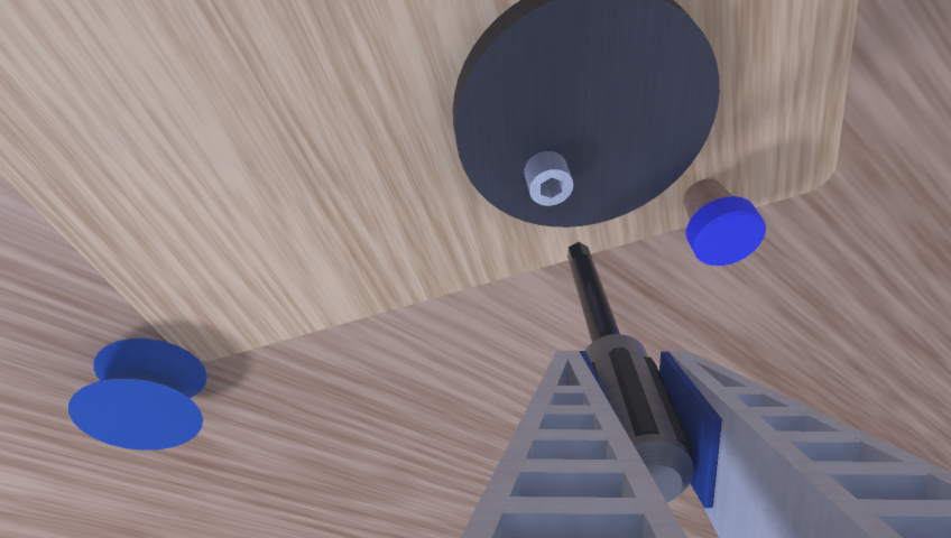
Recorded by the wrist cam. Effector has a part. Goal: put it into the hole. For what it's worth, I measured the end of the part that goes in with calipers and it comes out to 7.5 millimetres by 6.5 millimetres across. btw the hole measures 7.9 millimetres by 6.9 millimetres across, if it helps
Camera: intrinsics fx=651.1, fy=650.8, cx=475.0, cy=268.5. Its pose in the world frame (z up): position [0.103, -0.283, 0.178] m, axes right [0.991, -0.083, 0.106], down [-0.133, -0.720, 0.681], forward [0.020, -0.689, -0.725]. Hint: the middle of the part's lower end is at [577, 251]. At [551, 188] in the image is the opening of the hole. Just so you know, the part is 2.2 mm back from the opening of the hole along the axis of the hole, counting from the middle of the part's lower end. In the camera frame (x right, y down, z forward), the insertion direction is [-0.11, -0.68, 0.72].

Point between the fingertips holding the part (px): [620, 387]
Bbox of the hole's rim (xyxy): [540, 177, 562, 197]
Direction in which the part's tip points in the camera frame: [0.00, -0.44, 0.90]
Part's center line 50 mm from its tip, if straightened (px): [617, 372]
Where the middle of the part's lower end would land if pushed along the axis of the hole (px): [576, 246]
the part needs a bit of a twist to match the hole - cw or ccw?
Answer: ccw
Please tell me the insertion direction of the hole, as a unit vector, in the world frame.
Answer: [0.00, 0.00, -1.00]
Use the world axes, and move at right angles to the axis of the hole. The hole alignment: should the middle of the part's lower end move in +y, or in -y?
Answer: +y
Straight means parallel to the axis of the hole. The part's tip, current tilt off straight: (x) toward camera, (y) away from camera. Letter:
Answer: y
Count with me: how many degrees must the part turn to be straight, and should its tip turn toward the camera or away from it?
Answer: 18.1 degrees, toward the camera.
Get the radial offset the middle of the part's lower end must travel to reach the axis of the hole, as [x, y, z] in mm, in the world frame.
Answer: [-8.2, 25.6, 0.0]
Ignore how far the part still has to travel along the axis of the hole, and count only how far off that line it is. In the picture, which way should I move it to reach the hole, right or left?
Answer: left
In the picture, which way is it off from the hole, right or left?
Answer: right
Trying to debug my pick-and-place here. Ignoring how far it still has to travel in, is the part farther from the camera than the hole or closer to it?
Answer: Farther
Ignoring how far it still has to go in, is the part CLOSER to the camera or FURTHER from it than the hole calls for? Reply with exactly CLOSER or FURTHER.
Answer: FURTHER
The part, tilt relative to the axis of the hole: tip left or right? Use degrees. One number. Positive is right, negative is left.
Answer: +0.2
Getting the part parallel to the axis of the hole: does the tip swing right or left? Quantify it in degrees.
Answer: Left, 0.2°
